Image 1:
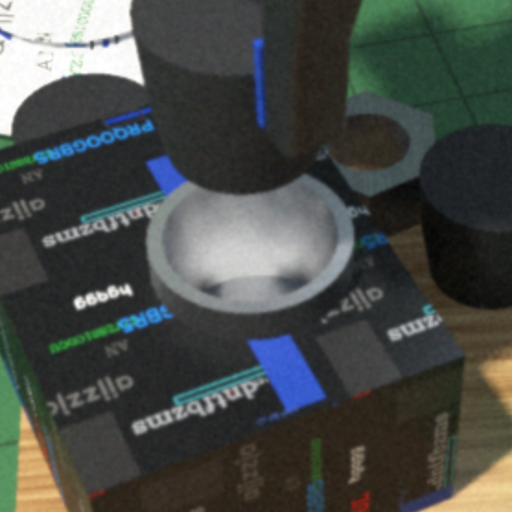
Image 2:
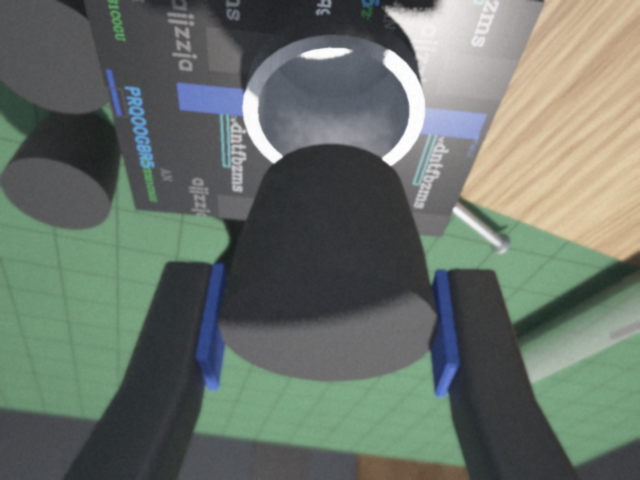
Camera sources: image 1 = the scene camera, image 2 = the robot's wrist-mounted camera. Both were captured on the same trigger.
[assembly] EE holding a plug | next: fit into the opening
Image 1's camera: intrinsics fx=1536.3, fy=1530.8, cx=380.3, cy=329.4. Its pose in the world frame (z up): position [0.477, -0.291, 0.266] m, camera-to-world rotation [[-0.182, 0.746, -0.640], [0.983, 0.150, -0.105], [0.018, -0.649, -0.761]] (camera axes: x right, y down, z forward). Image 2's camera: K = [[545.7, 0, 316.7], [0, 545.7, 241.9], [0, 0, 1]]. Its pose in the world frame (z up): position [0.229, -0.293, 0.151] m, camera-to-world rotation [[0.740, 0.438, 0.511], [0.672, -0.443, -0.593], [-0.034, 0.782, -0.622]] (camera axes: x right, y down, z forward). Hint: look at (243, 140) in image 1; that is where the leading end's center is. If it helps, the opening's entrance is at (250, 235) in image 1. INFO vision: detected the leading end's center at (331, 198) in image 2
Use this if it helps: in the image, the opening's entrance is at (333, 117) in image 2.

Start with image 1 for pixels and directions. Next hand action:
It's lined up and straight, so guide it straight in.
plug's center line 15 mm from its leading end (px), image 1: (239, 75)
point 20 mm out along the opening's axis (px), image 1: (245, 158)
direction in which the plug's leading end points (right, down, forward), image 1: [-0.02, 0.65, 0.76]
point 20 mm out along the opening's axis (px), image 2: (331, 182)
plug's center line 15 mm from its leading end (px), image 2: (329, 261)
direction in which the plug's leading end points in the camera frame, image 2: [0.04, -0.78, 0.63]
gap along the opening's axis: 24.3 mm
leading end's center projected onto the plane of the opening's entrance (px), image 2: (333, 117)
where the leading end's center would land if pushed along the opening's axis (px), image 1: (250, 235)
